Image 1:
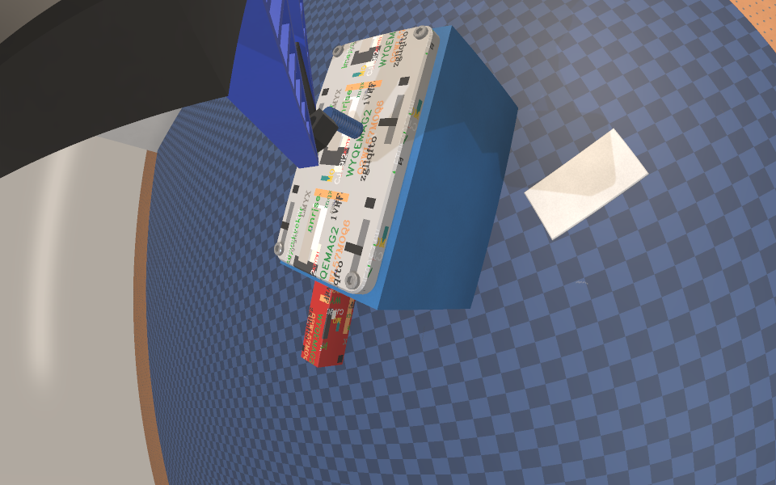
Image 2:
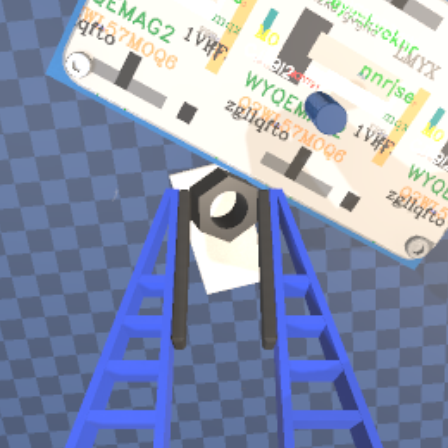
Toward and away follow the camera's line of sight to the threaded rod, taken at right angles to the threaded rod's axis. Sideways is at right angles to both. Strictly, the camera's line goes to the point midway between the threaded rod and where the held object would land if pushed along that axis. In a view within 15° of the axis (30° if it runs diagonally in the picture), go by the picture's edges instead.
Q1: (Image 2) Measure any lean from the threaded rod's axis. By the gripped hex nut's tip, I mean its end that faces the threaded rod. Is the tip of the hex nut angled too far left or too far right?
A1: Too far left

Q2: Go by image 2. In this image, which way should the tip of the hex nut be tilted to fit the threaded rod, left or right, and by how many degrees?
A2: Right, 19 degrees

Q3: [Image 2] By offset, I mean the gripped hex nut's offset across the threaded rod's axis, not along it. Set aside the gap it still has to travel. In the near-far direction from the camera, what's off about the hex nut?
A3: It's too far from the camera.

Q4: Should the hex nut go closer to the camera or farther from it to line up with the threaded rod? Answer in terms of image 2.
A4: Closer

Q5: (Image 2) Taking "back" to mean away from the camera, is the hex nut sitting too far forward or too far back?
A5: too far back

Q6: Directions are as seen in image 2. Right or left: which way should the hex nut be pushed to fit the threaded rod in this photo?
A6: It should be pushed to the right.

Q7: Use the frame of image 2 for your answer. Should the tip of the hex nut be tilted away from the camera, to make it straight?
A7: Yes
